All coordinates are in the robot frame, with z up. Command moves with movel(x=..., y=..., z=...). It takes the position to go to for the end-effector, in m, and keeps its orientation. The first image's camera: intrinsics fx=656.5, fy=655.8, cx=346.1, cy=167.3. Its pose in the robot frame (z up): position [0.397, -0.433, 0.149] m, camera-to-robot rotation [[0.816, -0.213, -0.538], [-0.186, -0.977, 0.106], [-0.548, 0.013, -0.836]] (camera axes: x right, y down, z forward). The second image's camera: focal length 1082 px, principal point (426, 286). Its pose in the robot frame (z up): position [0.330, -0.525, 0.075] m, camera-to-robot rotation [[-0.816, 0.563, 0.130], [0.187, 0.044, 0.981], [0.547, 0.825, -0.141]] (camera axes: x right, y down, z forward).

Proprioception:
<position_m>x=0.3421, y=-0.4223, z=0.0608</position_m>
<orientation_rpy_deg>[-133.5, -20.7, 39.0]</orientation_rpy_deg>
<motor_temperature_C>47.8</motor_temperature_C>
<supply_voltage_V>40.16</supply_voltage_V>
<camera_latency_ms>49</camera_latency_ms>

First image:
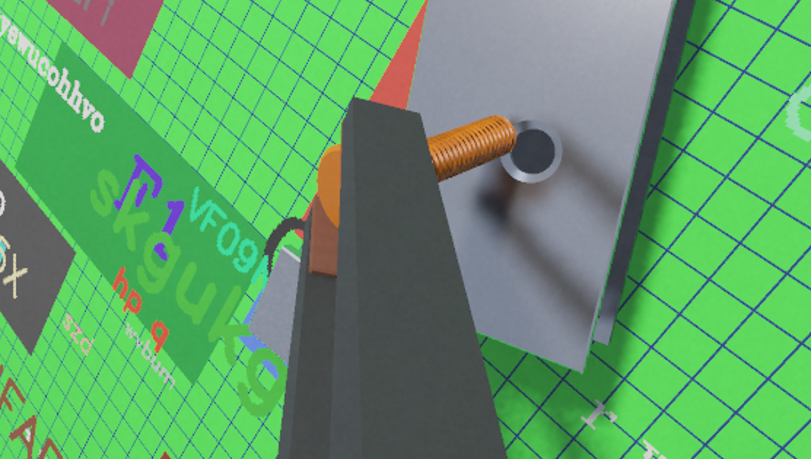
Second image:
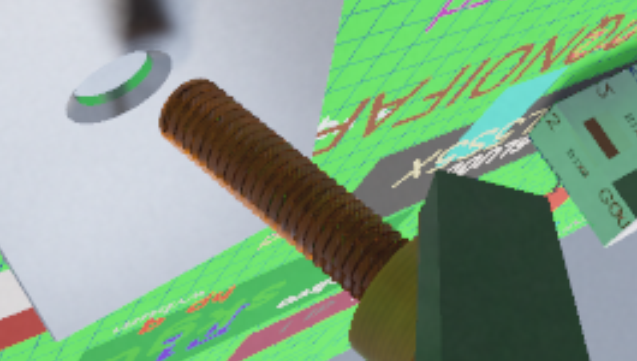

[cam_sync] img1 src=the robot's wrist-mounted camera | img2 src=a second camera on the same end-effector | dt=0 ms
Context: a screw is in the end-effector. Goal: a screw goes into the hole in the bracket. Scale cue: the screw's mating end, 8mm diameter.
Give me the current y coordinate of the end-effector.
-0.4223
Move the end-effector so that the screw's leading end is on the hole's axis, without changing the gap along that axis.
movel(x=0.3459, y=-0.4264, z=0.0608)
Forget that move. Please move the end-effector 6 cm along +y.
movel(x=0.3421, y=-0.3623, z=0.0608)
